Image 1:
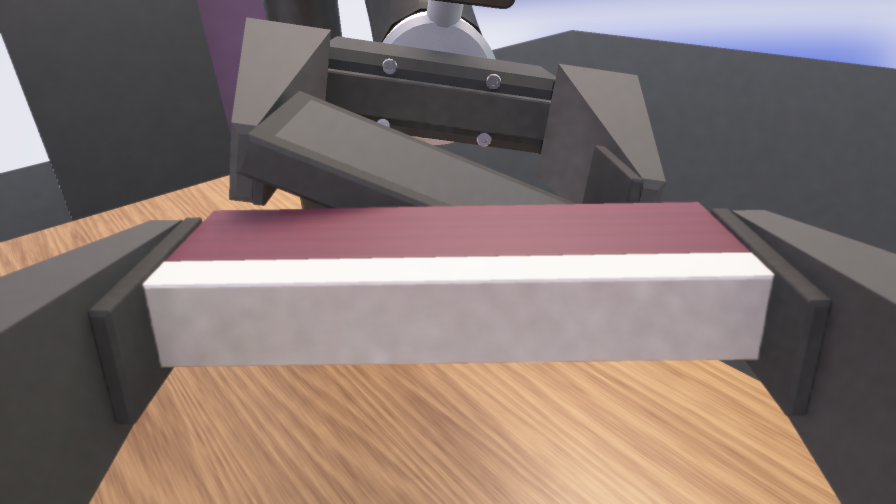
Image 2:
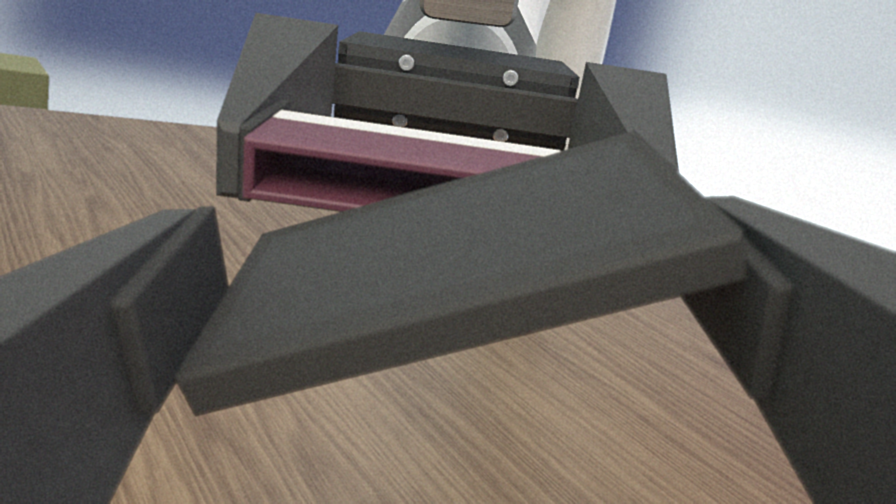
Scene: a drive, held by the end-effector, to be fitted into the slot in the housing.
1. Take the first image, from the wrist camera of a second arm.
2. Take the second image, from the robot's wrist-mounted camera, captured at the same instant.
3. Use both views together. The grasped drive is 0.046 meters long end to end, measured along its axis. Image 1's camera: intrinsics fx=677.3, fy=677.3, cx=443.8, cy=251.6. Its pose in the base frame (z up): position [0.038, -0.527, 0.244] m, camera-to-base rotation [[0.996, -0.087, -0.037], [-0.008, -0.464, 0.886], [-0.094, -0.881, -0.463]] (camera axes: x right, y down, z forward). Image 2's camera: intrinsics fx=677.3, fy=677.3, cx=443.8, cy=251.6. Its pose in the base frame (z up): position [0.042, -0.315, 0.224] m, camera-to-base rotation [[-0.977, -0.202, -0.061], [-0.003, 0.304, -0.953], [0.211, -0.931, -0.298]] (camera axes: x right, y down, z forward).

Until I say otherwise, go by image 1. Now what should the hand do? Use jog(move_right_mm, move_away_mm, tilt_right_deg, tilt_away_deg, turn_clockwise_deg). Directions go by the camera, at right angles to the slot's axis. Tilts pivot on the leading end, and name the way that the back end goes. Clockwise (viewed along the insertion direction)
jog(0.4, 0.2, 2, -2, 24)
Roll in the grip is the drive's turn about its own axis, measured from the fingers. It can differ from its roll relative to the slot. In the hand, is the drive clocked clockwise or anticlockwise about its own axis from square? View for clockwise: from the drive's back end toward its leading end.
Anticlockwise
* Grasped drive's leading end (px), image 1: [452, 236]
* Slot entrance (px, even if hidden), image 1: [455, 240]
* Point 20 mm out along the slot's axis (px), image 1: [454, 198]
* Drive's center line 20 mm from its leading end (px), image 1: [448, 199]
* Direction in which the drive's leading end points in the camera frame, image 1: [0.03, 0.36, -0.93]
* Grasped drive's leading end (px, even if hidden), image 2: [447, 198]
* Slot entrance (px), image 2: [445, 197]
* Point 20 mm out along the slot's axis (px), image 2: [441, 237]
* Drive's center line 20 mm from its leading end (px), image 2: [449, 243]
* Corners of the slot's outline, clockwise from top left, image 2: [253, 149], [640, 205], [630, 244], [252, 190]
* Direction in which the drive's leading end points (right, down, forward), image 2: [0.00, -0.41, 0.91]
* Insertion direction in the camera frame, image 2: [0.03, -0.38, 0.93]
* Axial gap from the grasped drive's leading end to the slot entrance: 1.0 mm
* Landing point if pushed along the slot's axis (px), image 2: [448, 197]
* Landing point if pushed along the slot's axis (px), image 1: [452, 238]
